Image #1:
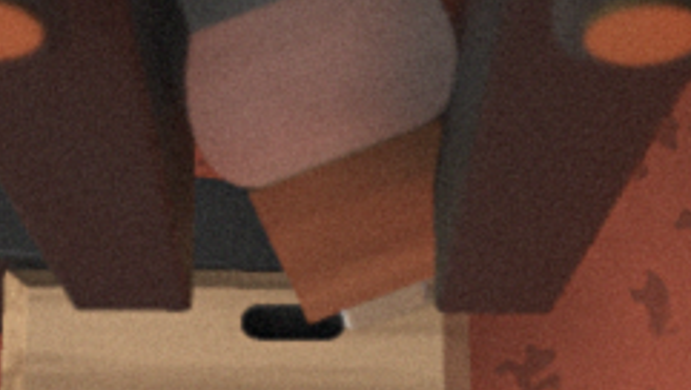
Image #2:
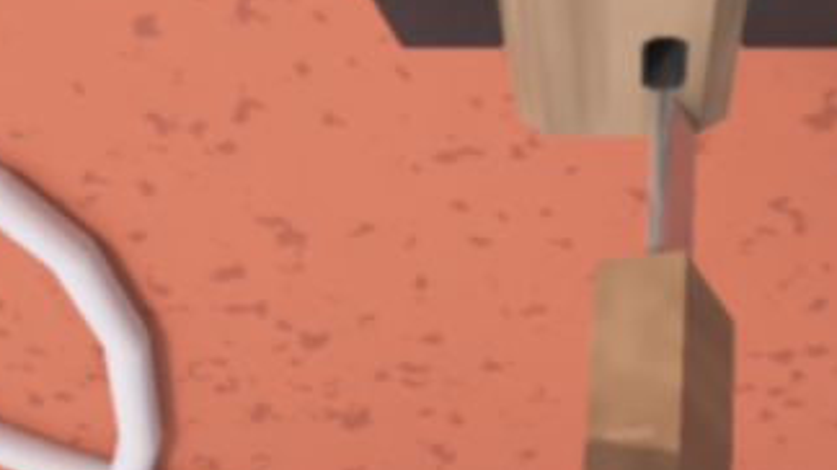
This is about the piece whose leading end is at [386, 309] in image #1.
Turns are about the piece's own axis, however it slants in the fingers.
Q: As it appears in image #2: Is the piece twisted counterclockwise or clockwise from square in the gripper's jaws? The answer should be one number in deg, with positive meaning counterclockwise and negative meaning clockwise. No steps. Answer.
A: +19.6
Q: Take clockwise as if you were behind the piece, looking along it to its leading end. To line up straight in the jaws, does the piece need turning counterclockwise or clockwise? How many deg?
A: Clockwise, 19.6 deg
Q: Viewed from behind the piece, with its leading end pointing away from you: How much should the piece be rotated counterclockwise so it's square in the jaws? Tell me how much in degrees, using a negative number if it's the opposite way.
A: -19.6
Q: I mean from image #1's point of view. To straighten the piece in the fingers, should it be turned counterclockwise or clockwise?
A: Clockwise
